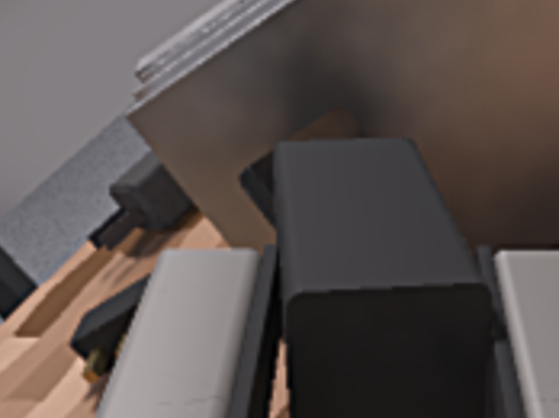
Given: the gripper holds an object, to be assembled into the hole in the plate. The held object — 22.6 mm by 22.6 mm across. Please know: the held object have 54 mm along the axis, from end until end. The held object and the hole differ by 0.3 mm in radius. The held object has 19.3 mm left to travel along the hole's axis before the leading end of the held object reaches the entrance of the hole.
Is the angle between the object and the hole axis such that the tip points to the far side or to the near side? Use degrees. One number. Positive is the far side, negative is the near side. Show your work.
If it were straight, the object would be seen about 21° from end-on
It's seen about 21° from end-on
Its rear end leans 21 - 21 = 0°
Final answer: 0
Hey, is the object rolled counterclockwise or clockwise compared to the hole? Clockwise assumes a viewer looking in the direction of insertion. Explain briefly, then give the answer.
Across its tip, its midline runs from (275, 210) to (416, 204)
Matched to the hole, that would run from (288, 246) to (405, 168)
So it's rolled about 33° clockwise
Final answer: clockwise
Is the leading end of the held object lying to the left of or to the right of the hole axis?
right
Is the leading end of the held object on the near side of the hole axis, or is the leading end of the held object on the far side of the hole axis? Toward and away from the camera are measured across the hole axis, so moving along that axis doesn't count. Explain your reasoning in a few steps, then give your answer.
Tip at (346, 207), hole at (325, 190)
Gap along the axis ≈ 19.3 mm
Pushed straight in, it lands at (336, 168)
Its miss has a component of 18.8 px to the near side
Scale that way ≈ 5.32 px/mm
Offset = 18.8 / 5.32 = 3.5 mm
Final answer: near side
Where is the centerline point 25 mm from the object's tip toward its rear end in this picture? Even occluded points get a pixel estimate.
(362, 271)
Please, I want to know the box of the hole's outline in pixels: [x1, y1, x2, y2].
[233, 102, 413, 273]
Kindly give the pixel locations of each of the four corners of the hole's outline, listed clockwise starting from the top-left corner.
(233, 176), (342, 102), (413, 204), (308, 273)
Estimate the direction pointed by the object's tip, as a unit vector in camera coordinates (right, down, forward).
[-0.13, -0.40, 0.91]
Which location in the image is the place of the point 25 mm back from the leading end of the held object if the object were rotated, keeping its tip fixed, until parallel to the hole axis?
(362, 271)
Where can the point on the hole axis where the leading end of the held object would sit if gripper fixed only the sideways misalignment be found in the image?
(333, 231)
